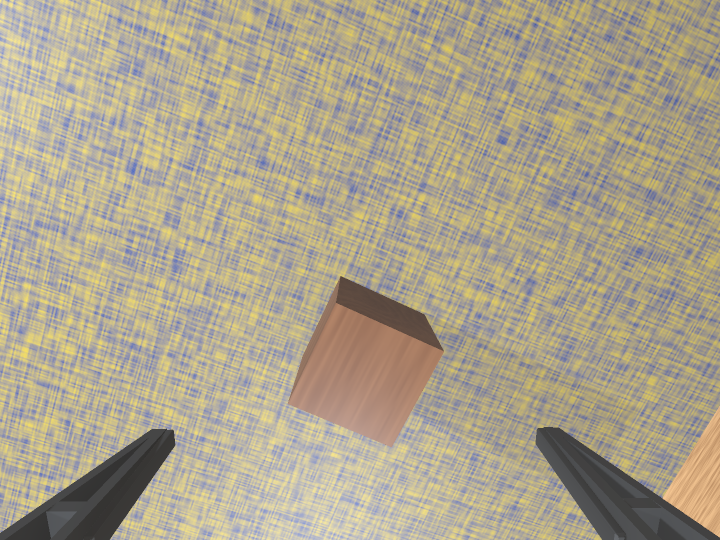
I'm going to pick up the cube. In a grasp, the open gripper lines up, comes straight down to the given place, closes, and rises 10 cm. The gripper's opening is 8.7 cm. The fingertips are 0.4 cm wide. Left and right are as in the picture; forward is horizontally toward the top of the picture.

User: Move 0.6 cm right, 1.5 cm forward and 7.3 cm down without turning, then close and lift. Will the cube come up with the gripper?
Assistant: No

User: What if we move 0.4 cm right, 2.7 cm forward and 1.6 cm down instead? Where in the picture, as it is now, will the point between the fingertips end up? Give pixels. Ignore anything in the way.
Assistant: (369, 309)

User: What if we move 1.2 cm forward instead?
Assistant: (356, 391)

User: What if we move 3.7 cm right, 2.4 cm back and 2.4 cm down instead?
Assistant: (473, 458)

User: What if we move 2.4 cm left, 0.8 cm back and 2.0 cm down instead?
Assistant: (275, 419)

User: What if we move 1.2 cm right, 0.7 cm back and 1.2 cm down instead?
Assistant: (400, 430)

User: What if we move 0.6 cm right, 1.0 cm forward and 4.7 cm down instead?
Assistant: (372, 327)
